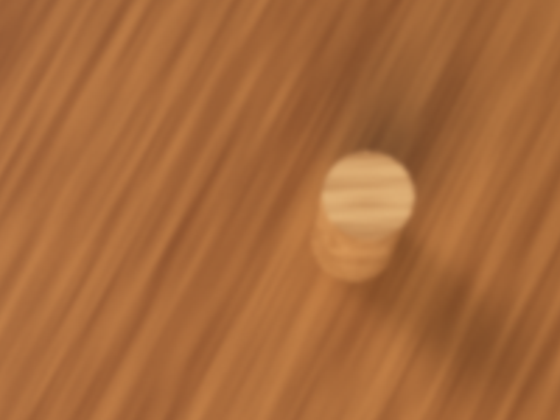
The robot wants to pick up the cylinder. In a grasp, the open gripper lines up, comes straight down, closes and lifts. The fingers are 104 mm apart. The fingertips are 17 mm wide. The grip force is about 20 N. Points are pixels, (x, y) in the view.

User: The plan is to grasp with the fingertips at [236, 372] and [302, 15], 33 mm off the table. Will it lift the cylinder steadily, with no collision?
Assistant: No.
